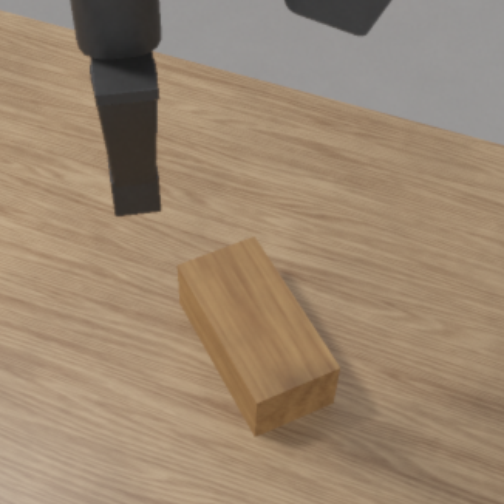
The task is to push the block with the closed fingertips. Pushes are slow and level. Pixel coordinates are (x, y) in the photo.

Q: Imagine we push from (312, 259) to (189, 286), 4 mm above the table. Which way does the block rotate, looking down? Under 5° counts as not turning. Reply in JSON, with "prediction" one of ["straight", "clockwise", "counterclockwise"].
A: {"prediction": "counterclockwise"}
